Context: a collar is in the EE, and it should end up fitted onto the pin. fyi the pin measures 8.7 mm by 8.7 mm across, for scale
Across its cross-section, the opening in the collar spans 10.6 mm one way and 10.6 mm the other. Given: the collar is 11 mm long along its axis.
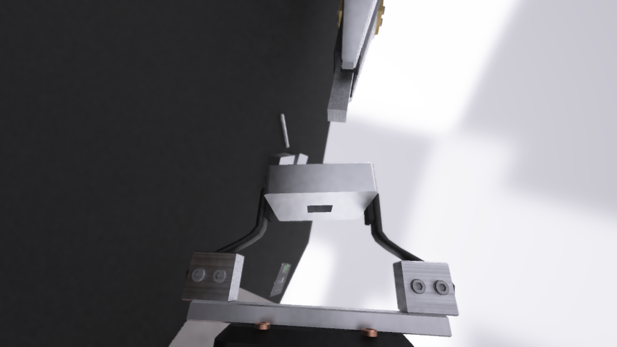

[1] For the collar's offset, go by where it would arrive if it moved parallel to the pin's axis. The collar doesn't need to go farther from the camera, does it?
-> No, it doesn't.
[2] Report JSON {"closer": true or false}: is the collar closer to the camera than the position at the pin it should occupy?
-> {"closer": false}
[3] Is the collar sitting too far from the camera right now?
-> Yes
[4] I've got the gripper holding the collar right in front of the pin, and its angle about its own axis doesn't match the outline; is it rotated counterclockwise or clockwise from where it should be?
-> It's rotated 4.2° clockwise from where it should be.
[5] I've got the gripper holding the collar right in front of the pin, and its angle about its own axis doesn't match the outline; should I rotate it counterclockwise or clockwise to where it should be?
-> Rotate it 4.2° counterclockwise.
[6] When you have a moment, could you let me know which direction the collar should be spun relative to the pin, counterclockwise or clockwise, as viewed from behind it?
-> Counterclockwise
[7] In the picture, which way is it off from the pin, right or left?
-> left
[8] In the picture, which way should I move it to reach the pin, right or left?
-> right
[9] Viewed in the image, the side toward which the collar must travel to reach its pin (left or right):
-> Right
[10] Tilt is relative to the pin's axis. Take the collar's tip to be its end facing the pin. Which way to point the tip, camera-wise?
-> Toward the camera.
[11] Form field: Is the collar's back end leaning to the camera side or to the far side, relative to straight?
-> The back end leans 1.6° to the camera side.
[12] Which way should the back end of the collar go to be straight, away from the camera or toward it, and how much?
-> Away from the camera, 1.6 degrees.
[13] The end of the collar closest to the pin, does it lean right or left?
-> It leans left.
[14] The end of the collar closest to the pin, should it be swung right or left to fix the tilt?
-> It should be swung right.
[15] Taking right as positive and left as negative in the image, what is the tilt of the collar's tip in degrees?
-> -12.3°
